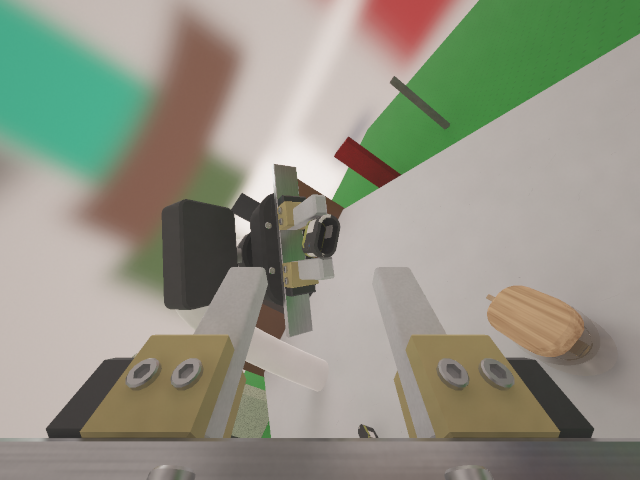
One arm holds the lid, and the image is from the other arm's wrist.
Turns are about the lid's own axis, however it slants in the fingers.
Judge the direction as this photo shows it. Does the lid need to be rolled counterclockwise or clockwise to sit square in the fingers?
Counterclockwise
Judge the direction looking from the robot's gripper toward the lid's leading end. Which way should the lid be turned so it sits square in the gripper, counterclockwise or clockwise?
Clockwise
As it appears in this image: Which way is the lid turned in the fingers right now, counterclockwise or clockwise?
Clockwise
